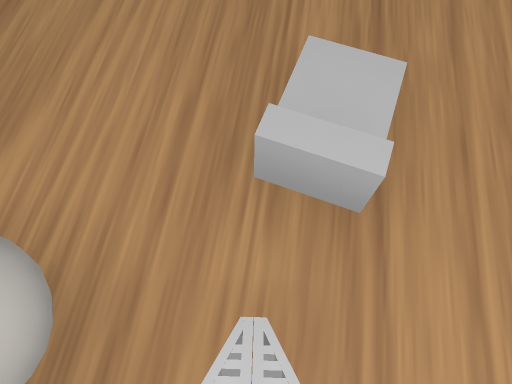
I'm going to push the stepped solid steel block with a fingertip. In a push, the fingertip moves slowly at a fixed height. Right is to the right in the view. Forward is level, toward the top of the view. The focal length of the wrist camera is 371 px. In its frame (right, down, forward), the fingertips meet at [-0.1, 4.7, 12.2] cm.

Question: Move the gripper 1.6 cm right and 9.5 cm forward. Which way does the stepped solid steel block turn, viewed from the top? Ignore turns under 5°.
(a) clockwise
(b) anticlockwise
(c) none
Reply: a

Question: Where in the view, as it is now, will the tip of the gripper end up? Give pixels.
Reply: [290, 103]

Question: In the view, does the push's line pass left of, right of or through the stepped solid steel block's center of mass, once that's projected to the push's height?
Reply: Left of it

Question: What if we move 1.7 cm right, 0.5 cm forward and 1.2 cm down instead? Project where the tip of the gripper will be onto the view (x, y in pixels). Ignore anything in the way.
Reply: [299, 321]

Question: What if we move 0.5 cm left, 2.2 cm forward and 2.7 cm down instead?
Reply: [241, 284]
